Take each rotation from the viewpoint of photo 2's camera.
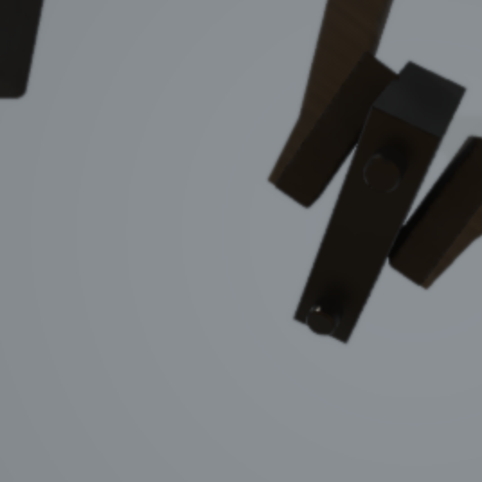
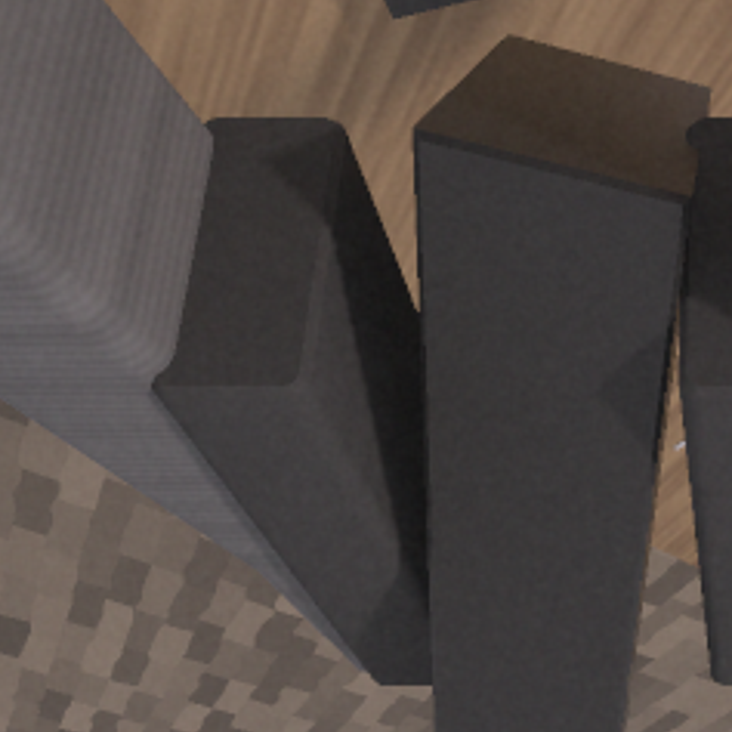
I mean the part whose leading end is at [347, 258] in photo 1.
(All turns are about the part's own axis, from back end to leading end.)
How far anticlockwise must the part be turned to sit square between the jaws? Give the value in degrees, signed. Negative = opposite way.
12
